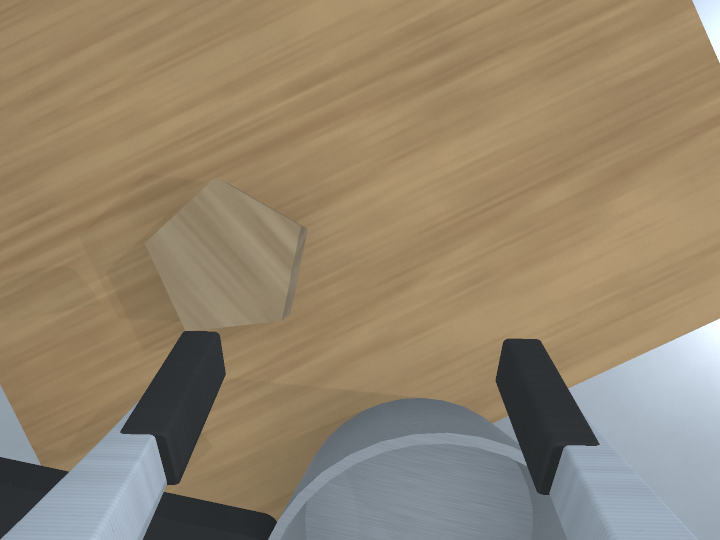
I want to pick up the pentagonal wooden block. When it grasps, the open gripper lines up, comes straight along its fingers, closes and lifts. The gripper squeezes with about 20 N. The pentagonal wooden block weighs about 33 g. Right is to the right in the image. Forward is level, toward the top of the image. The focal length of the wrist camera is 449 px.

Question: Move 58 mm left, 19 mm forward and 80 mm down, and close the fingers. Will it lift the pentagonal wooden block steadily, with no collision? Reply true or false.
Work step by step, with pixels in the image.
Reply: Open fingertips: (144, 265) and (302, 269)
Their height above the table: 9 mm
Way in: clear.
The fingers overlap it by 16 mm from their tips.
Width at the pads: 57 mm
Once gripped, the pads press on it about 20° from head-on.
Weight: about 33 g
Center of mass: (233, 259)
The pads can hold that.
Answer: true
